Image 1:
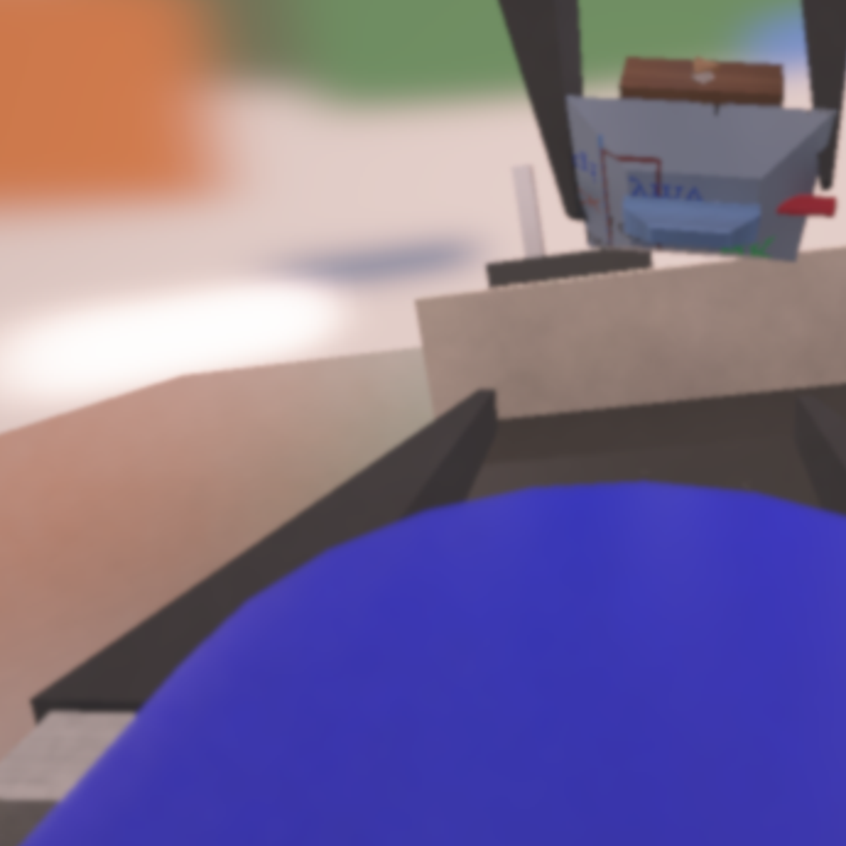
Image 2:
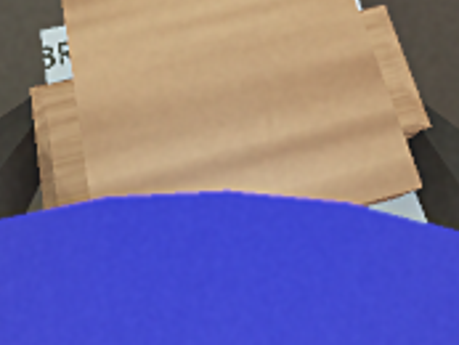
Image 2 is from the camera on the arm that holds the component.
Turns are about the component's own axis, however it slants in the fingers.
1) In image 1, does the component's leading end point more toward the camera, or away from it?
Toward

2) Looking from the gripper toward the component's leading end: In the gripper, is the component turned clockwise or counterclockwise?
Counterclockwise
